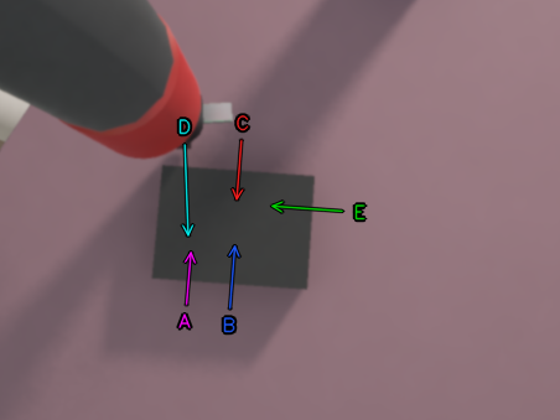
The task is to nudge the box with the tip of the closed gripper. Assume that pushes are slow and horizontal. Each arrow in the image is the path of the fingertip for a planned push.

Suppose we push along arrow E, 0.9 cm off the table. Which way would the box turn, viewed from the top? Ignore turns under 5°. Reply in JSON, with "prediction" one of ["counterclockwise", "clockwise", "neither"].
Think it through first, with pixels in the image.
The push goes from (342, 211) to (272, 206).
In the image, it goes mostly left.
The center of mass is at (235, 227).
The push's line passes above the center of mass.
Pushing left, above the center of mass, turns it counterclockwise.
Answer: {"prediction": "counterclockwise"}
